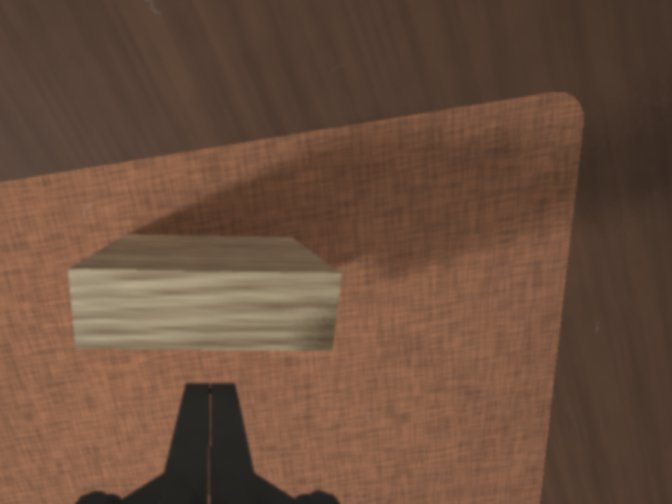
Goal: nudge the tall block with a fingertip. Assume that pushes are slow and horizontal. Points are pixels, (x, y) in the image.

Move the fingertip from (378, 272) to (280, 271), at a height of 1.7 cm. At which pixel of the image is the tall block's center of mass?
(207, 280)

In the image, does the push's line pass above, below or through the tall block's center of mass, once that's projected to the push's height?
Through it

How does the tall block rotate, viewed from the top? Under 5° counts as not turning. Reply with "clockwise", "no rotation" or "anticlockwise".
no rotation
